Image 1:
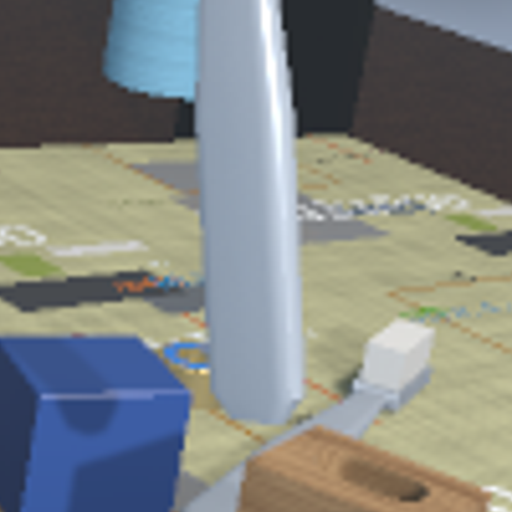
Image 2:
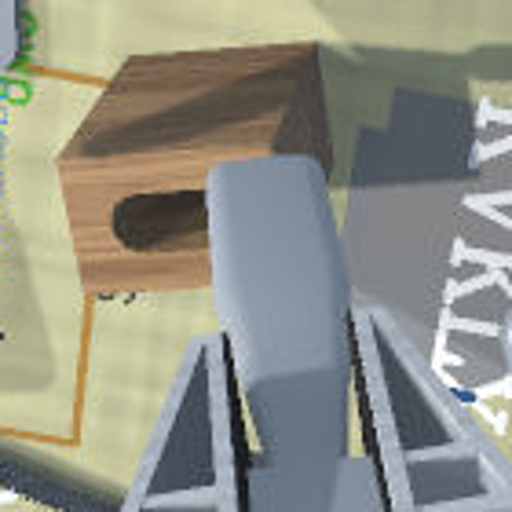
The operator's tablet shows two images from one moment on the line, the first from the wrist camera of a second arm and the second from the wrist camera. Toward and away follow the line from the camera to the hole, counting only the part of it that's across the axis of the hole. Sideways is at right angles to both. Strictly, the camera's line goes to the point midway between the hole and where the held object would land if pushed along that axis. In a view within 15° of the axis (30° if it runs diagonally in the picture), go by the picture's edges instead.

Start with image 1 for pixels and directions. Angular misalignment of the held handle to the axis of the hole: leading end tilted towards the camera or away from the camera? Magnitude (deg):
Towards, 3 degrees

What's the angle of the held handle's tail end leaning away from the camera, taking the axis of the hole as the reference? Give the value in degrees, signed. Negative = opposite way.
3

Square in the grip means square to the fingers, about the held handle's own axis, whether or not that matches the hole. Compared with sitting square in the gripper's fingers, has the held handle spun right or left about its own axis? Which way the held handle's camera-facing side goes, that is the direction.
Left

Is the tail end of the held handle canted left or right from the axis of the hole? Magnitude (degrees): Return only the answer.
Left, 13 degrees

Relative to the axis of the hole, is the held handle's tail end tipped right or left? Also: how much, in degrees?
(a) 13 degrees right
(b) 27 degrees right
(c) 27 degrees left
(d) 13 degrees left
d

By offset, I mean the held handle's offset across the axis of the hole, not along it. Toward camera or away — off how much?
2 mm toward the camera.

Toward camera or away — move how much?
2 mm away from the camera.

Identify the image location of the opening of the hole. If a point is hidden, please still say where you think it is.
(370, 476)

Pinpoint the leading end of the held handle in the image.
(258, 418)

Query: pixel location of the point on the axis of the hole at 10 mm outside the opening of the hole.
(384, 411)

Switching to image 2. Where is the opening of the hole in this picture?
(175, 221)

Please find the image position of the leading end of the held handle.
(263, 170)

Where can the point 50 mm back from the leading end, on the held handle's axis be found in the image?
(286, 319)

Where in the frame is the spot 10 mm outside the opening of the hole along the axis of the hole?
(159, 253)

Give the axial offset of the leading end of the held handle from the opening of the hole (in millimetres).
6 mm

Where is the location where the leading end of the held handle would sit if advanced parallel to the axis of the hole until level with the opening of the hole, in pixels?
(271, 152)

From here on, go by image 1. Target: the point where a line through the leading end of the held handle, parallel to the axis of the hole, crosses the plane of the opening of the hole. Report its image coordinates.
(251, 458)
